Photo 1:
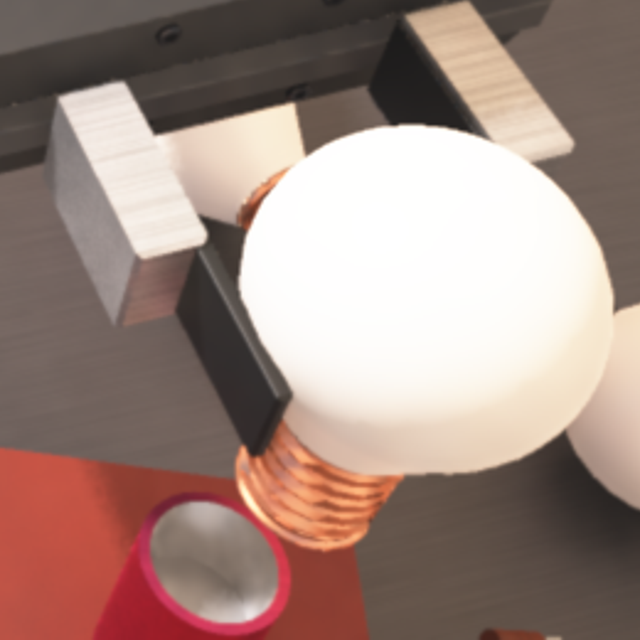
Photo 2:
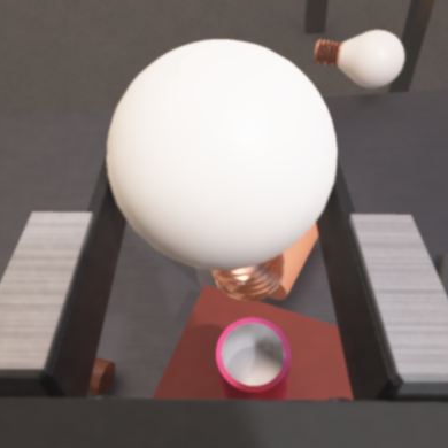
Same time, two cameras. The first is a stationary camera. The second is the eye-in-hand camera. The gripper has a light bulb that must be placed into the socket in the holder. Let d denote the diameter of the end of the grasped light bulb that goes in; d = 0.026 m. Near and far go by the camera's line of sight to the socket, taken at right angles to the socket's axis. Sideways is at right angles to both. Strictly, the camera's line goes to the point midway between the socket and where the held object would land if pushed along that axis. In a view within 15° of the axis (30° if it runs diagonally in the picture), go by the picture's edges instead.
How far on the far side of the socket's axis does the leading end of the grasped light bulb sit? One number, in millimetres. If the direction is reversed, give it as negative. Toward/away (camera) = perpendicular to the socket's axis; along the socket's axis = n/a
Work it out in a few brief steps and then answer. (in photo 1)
Photo 1: bottom at (300, 490), socket at (213, 561)
Photo 2: bottom at (249, 269), socket at (253, 352)
Let g be the gap along the axis, d the offset away from photo 1's camera, and s the offset to the right in photo 1
s ≈ 7.5 mm
In photo 1 it looks 19.8 mm out along the axis: 0.51 g + 0.86 d - 0.02 s = 19.8
In photo 2 it looks 27.6 mm out along the axis: 0.37 g - 0.57 d + 0.73 s = 27.6
Solving: g = 49.9 mm, d = -6.4 mm
Answer: -6.4

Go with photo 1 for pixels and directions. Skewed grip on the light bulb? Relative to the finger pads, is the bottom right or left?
left
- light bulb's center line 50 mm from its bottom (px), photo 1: (398, 329)
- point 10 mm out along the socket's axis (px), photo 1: (225, 539)
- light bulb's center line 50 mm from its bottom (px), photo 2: (227, 180)
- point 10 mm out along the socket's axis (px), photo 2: (252, 342)
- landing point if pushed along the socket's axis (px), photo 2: (252, 330)
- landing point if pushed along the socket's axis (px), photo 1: (234, 605)
